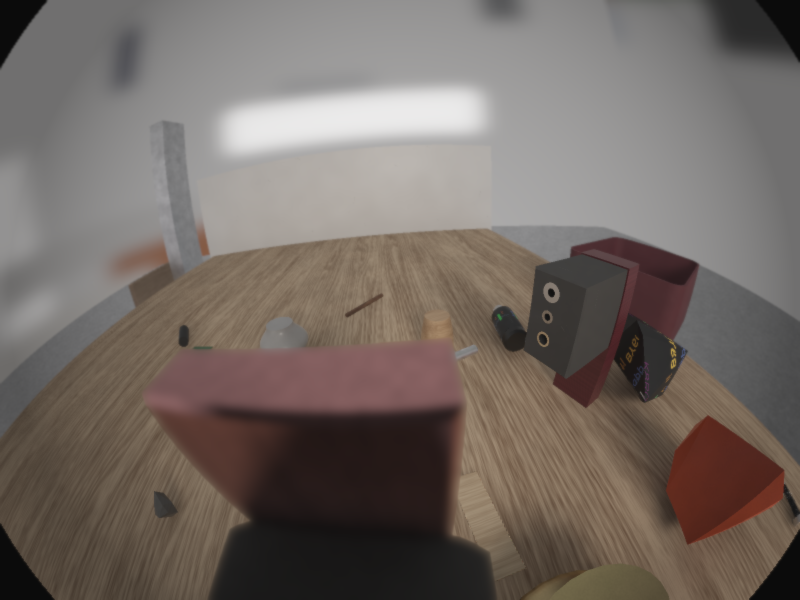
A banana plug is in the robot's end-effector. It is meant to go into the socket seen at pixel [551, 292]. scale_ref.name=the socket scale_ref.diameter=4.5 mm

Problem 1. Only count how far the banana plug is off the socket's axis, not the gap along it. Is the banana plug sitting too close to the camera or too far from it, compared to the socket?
Too far
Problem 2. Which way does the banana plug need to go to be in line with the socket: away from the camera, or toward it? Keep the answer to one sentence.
It needs to go toward the camera.
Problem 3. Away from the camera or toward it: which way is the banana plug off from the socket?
away
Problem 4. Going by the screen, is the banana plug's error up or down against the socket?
The error is down on the screen.
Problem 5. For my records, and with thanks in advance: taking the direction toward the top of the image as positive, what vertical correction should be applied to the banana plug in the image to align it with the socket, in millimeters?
+10.9 mm
